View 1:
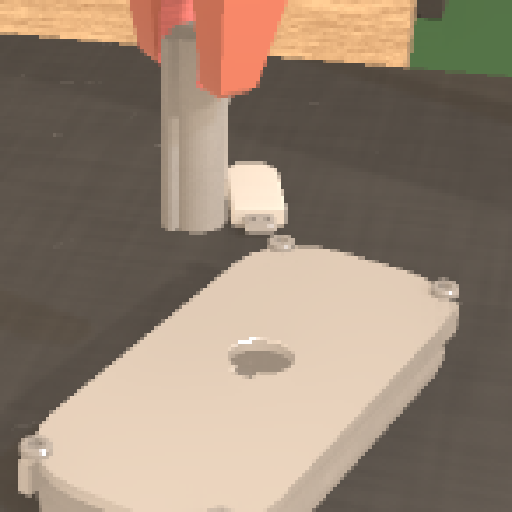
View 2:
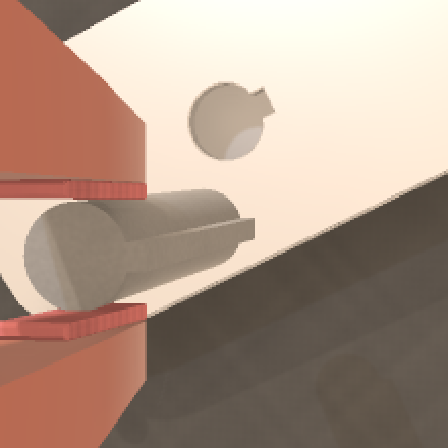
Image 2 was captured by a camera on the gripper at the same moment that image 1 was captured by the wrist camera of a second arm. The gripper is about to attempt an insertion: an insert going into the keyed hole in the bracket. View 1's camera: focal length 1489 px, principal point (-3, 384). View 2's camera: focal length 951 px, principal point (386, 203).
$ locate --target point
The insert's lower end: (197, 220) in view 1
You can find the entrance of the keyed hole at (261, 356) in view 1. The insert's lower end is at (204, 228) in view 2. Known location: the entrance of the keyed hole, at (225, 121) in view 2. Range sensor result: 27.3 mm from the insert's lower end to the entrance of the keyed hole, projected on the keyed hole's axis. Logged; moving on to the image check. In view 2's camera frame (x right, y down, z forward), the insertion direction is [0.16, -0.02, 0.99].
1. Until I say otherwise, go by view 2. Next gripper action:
Turn the insert 25 degrees counterclockwise, as seen from its back end. Move the insert 0.0182 m up in the image and 0.0062 m away from the camera. Then guide it straight in.
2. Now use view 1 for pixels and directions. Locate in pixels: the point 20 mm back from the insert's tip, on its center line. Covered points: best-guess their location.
(198, 135)
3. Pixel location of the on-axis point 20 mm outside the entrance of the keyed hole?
(266, 277)
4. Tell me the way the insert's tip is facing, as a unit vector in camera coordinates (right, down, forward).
[0.06, 0.85, 0.53]
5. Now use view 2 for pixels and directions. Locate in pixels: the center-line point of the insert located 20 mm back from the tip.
(154, 239)
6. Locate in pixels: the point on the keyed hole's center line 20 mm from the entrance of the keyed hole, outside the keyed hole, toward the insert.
(186, 114)
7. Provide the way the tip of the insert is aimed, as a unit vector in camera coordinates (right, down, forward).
[0.15, -0.05, 0.99]
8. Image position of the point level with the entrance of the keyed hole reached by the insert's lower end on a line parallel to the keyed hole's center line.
(255, 221)
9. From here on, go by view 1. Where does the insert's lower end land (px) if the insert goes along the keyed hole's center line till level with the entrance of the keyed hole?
(193, 326)
